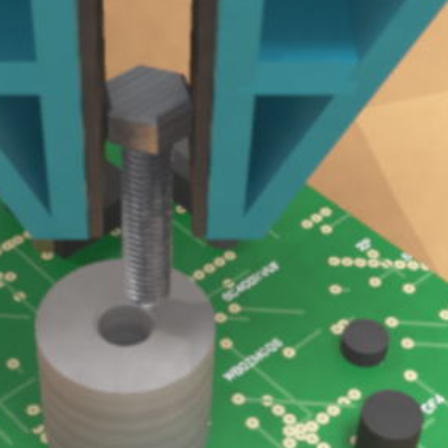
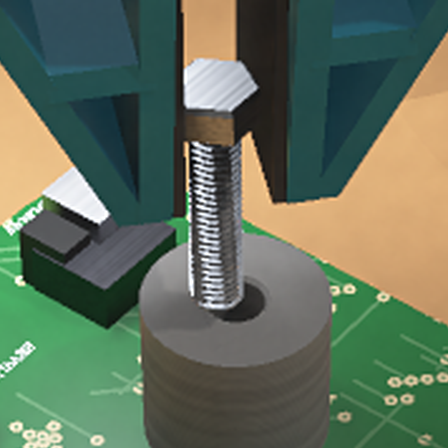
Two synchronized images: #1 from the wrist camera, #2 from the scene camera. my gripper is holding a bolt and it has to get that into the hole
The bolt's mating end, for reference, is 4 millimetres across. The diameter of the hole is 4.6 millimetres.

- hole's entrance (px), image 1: (125, 322)
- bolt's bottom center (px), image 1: (147, 290)
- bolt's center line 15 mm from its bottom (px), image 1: (147, 150)
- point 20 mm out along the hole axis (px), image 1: (122, 134)
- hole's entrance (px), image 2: (235, 298)
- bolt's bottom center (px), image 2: (216, 295)
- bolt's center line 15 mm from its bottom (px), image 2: (214, 143)
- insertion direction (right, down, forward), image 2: [0.00, 0.72, 0.69]
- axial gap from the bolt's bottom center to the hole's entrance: 2.2 mm
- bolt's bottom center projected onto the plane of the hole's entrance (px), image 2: (217, 316)
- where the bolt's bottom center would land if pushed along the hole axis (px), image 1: (147, 308)
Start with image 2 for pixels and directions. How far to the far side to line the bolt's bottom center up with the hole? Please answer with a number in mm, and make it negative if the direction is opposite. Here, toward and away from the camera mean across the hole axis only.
1.9
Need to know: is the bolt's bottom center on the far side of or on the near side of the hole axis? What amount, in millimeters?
1.9 mm to the near side
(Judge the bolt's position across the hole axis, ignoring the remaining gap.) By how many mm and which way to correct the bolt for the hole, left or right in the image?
1.4 mm right
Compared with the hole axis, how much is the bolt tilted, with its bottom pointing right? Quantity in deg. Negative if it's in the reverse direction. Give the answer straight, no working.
0
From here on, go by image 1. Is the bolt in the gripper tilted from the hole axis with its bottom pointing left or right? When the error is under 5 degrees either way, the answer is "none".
none
